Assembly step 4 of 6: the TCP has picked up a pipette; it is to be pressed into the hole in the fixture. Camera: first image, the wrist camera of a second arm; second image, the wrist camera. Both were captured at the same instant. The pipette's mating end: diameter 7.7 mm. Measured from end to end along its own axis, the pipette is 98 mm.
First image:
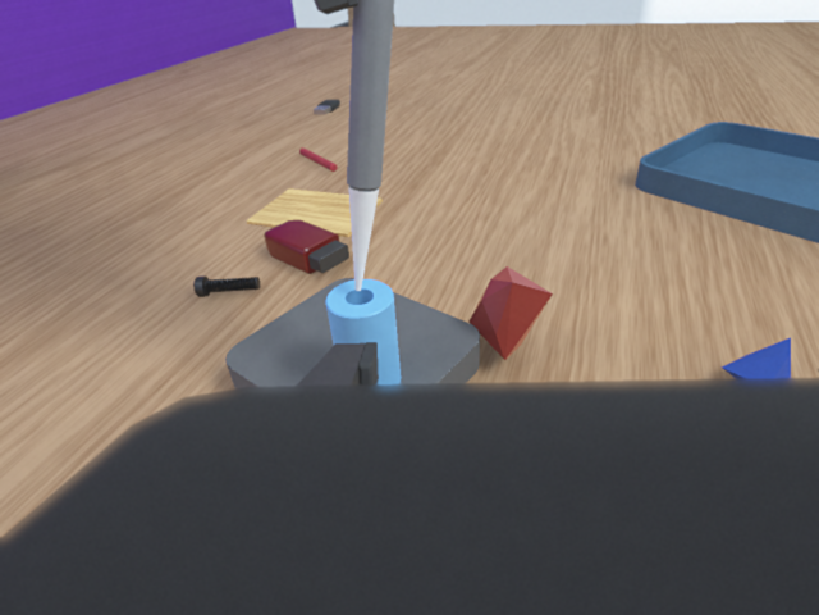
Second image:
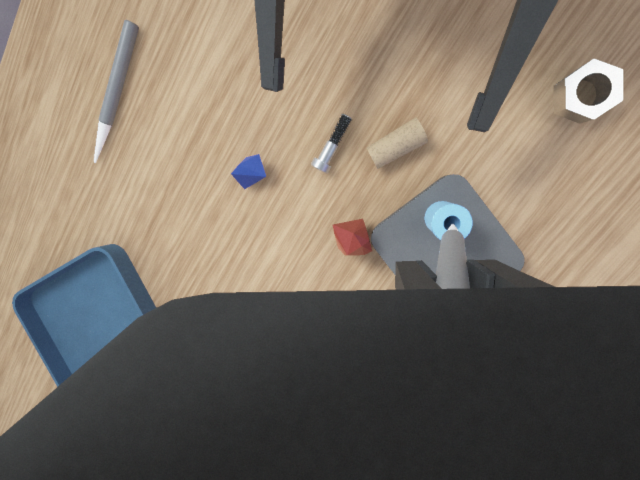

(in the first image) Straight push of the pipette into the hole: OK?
Not yet. Tilt the pipette's back end 10° left and 5° toward the camera, pivoting on its tip. Shift the pipette 1 mm toward the camera. Then slide it straight in.
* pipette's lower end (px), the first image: (358, 289)
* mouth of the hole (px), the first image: (359, 296)
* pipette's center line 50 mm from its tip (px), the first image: (368, 99)
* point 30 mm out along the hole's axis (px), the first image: (345, 196)
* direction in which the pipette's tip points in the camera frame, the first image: [-0.10, 0.87, 0.48]
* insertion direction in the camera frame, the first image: [0.06, 0.81, 0.58]
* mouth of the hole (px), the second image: (451, 223)
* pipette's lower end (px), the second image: (452, 225)
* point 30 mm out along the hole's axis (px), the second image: (465, 232)
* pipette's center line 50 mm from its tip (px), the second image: (452, 252)
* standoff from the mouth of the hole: 2 mm
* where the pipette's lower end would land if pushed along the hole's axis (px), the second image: (452, 225)
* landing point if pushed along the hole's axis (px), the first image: (358, 295)
